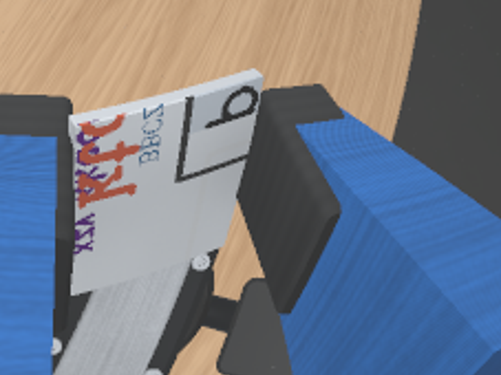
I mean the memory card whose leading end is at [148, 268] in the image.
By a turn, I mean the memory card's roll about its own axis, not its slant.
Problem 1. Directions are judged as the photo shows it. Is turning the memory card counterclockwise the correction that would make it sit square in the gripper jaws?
no
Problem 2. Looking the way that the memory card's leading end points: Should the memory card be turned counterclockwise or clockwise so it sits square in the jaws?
clockwise
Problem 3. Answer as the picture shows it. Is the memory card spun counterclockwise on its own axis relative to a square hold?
yes
